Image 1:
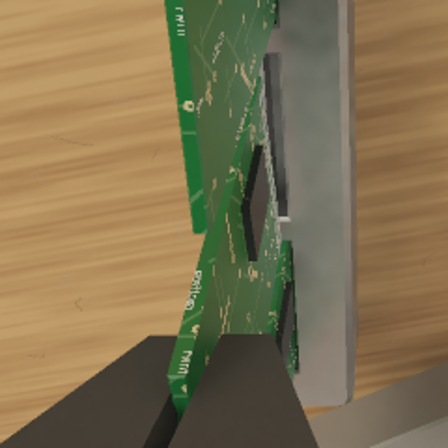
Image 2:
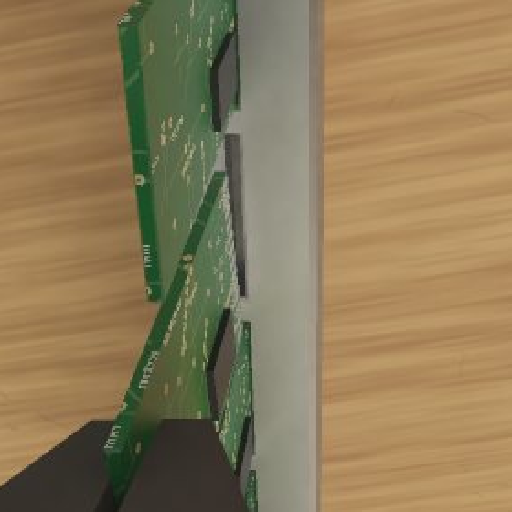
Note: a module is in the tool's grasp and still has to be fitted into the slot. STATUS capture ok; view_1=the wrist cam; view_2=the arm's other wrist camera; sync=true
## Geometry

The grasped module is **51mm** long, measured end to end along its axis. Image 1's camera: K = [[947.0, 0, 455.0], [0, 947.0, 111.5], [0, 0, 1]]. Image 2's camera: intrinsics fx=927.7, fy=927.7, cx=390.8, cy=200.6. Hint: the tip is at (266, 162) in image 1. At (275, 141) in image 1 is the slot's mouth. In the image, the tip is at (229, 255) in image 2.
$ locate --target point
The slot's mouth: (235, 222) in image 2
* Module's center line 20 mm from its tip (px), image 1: (246, 257)
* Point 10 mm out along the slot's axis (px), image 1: (265, 181)
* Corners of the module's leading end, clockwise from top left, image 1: (249, 75), (261, 75), (281, 239), (270, 240)
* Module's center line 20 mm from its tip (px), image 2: (201, 345)
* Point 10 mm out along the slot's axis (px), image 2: (224, 260)
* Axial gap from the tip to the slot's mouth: 7.1 mm
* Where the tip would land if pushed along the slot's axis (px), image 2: (237, 229)
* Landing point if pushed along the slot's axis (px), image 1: (273, 134)
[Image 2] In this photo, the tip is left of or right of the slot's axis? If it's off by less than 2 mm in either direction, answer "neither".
neither
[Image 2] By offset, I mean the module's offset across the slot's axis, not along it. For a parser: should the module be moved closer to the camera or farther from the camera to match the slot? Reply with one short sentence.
It should be moved closer to the camera.
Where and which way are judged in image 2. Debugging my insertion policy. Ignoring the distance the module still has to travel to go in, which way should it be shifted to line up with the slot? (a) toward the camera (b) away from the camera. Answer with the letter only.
a
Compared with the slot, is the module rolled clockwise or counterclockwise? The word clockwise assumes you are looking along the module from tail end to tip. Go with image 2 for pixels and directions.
Counterclockwise
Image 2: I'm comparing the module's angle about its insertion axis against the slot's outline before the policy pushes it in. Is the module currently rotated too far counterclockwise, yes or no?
Yes.
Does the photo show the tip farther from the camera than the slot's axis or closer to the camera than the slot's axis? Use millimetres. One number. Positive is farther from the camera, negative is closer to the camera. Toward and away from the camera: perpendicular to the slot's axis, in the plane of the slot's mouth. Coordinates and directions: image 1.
-1.1
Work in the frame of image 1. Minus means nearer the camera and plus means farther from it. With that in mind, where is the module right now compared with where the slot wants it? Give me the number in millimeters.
-1.1 mm
